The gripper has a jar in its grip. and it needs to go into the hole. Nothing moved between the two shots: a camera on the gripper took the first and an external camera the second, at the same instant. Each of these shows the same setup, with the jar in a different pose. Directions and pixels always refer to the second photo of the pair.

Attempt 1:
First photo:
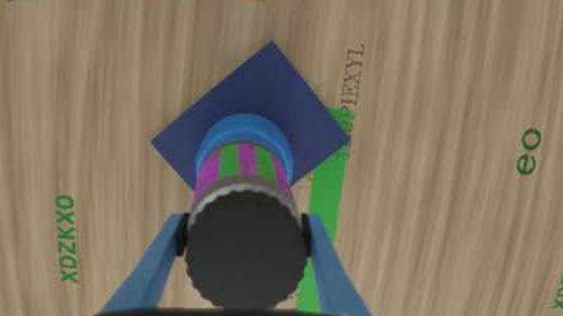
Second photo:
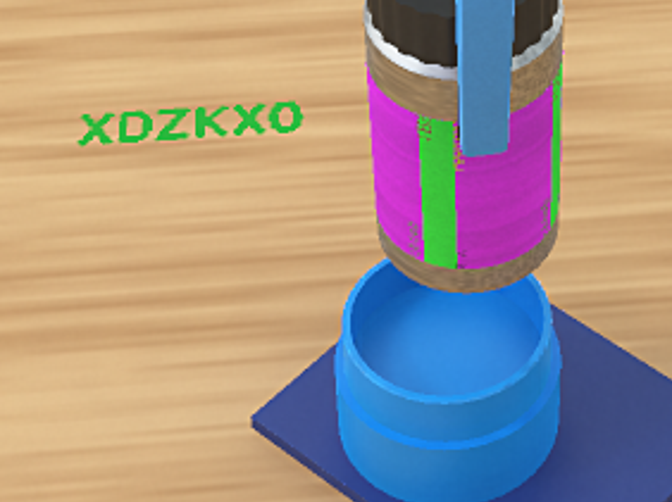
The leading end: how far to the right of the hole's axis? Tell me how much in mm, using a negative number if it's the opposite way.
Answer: +4.5
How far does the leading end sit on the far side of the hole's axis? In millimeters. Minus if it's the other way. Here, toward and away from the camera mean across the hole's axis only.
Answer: +0.9
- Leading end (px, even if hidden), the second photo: (468, 228)
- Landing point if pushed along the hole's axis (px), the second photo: (469, 314)
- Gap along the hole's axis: 25.6 mm

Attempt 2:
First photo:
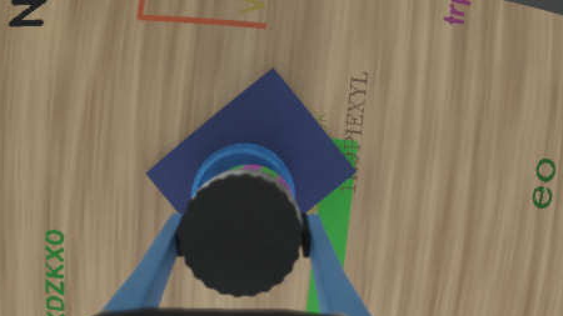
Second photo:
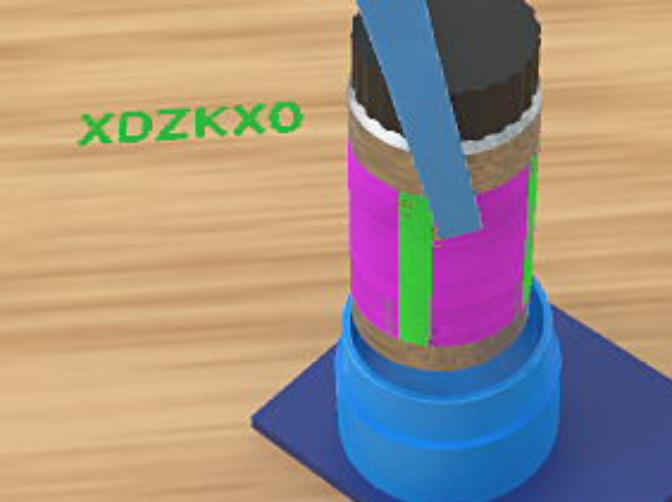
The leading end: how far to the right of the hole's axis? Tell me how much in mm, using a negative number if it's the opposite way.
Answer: -1.3
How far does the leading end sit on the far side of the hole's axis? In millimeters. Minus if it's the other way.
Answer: -4.3
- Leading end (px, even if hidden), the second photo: (440, 308)
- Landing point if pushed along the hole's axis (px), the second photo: (440, 335)
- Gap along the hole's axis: 8.1 mm

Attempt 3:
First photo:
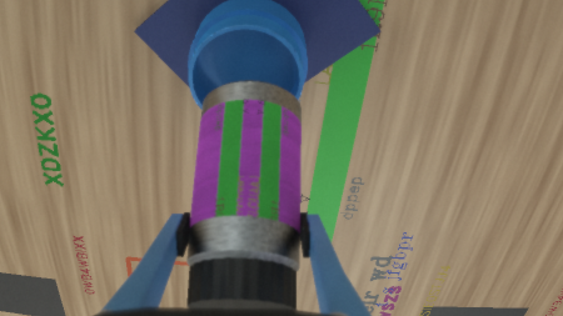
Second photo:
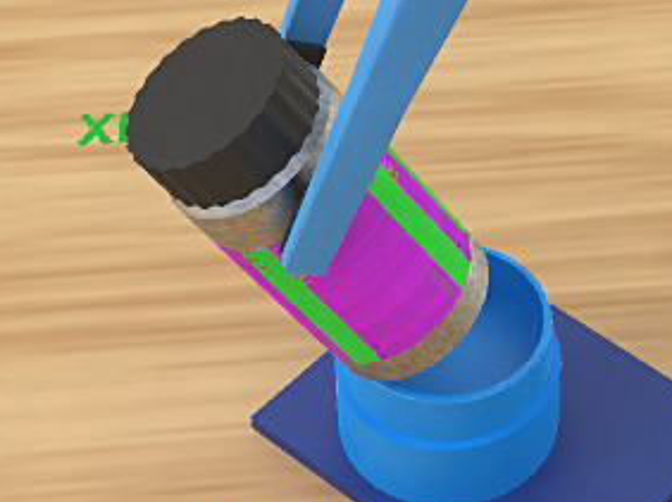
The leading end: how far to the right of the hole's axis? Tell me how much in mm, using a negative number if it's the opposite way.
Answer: -6.2
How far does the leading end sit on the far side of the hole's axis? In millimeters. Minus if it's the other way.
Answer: -3.6
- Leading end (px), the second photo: (416, 307)
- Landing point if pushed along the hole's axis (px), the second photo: (417, 333)
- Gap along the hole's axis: 7.9 mm

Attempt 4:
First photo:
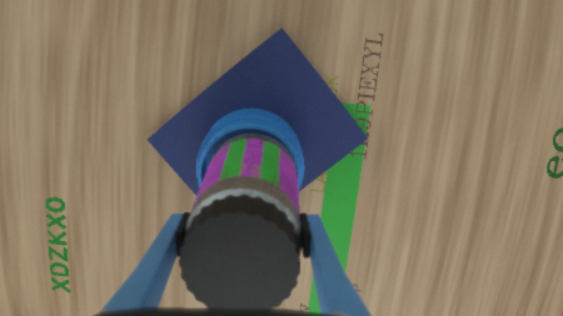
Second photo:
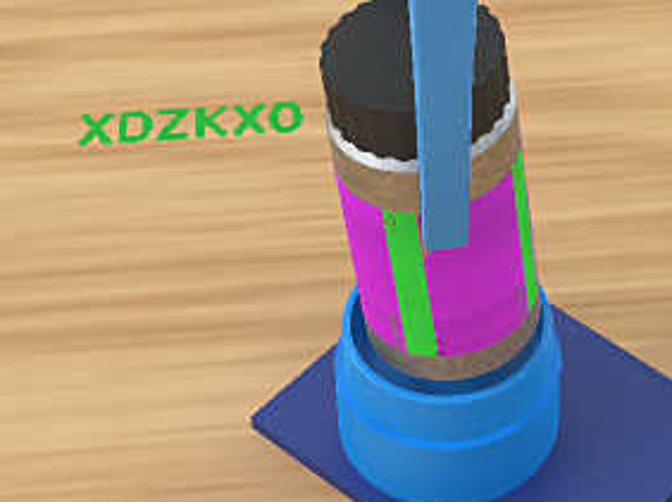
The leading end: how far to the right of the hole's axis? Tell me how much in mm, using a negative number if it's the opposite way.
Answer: +1.4
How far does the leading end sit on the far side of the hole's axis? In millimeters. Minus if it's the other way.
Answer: -1.3
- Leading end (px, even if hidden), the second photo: (454, 318)
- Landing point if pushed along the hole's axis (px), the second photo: (454, 323)
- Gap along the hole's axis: 1.6 mm
